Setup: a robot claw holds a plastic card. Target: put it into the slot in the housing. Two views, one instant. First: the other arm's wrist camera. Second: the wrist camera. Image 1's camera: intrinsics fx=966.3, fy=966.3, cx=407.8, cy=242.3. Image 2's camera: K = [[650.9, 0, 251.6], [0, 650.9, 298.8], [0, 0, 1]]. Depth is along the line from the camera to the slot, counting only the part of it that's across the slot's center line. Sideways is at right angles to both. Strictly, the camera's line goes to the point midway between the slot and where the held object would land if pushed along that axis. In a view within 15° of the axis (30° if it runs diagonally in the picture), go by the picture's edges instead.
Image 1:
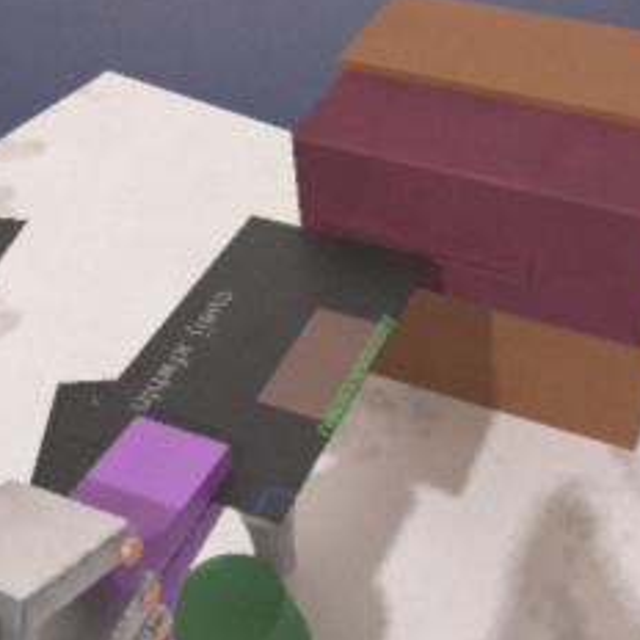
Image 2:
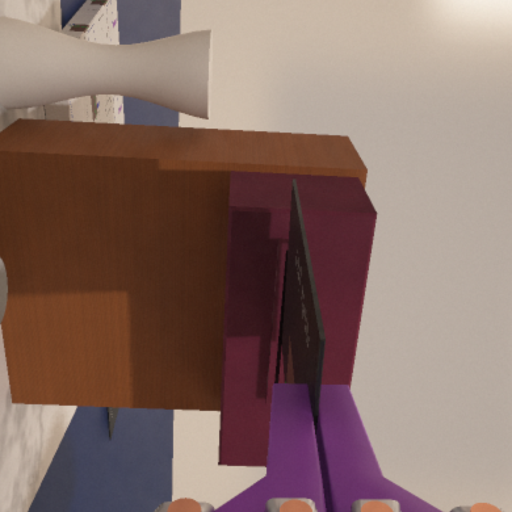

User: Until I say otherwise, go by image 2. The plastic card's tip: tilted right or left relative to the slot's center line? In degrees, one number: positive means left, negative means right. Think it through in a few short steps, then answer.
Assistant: Tip at [288, 267]
50 mm back along its center line: [298, 359]
If it were straight, that would be at [301, 359]
The difference has a component of 3.2 px left
At about 4.37 px/mm, that's 3.2 / 4.37 = 0.7 mm
Its tail end leans asin(0.7 / 50) = 1° that way, so its tip points right
Answer: -1

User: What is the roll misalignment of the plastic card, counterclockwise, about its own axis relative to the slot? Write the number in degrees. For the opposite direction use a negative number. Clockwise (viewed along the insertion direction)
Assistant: 1

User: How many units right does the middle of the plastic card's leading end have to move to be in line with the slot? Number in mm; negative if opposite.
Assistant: -4.4

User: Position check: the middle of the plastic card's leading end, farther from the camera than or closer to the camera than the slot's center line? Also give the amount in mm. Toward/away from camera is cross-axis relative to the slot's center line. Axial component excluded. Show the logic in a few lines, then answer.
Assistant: Image 2: tip at [288, 267], slot at [281, 329]
Image 1: tip at [339, 236], slot at [420, 251]
Let g be the gap along the axis, d the offset away from image 2's camera, and s the offset to the right in image 2
s ≈ 4.4 mm
In image 2 it looks -18.1 mm out along the axis: 0.51 g + 0.86 d - 0.02 s = -18.1
In image 1 it looks 7.8 mm out along the axis: 0.71 g - 0.39 d - 0.59 s = 7.8
Solving: g = 2.4 mm, d = -22.3 mm
Answer: 22.3 mm closer
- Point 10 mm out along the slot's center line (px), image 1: [406, 274]
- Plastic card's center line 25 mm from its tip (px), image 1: [297, 295]
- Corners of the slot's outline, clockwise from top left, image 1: [331, 226], [514, 273], [514, 276], [331, 230]
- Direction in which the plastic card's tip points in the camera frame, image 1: [0.37, -0.61, 0.70]
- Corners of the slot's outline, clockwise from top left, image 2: [285, 253], [290, 253], [277, 396], [273, 396]
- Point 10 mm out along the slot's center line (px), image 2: [283, 345]
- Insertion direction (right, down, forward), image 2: [-0.01, -0.47, 0.88]
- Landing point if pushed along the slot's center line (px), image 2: [287, 263]
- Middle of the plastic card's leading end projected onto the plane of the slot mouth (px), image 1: [342, 230]
